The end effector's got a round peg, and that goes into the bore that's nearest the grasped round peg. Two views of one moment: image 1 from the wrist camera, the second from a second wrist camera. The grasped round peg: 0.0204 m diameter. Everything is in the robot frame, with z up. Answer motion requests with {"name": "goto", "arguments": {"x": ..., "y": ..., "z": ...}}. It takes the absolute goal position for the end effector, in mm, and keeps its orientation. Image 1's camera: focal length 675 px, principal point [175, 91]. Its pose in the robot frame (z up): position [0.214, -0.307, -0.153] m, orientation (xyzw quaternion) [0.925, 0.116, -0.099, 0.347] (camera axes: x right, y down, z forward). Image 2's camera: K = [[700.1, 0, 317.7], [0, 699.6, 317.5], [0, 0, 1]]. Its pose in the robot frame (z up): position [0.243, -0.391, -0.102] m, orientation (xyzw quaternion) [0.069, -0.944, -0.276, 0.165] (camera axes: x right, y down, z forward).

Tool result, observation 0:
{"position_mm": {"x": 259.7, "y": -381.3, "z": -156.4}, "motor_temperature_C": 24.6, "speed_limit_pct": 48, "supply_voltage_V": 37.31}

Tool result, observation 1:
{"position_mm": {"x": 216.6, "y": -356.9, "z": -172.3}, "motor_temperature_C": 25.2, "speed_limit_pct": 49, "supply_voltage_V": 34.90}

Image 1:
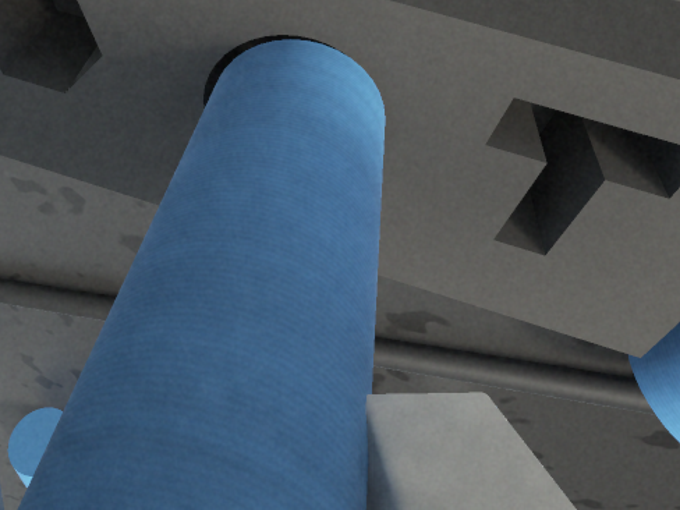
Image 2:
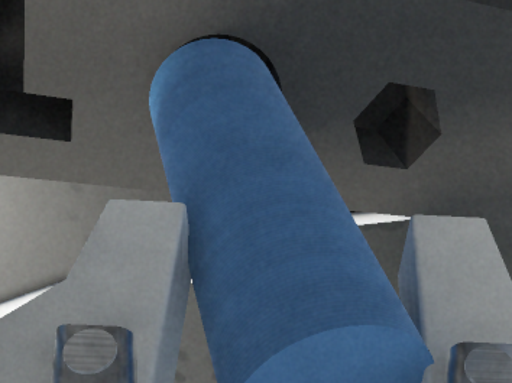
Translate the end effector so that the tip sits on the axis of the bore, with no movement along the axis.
{"name": "goto", "arguments": {"x": 215.6, "y": -357.0, "z": -172.3}}
